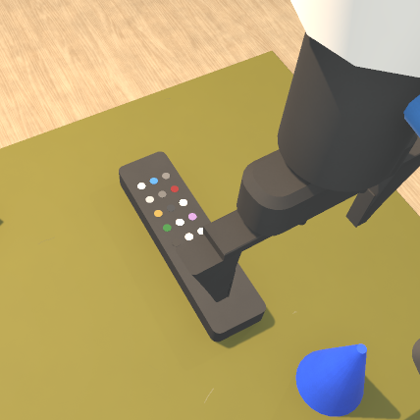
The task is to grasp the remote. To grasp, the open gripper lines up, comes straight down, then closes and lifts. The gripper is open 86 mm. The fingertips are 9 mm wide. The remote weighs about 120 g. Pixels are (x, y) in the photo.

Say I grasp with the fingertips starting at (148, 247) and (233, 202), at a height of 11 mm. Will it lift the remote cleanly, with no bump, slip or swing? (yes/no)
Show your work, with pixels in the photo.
Way in: clear.
The fingers overlap it by 8 mm from their tips.
Width at the pads: 47 mm
Once gripped, the pads press on it about 5° from head-on.
Weight: about 120 g
Center of mass: (186, 239), 9 mm horizontally from the middle of where it's gripped
The pads can hold that.
Answer: yes
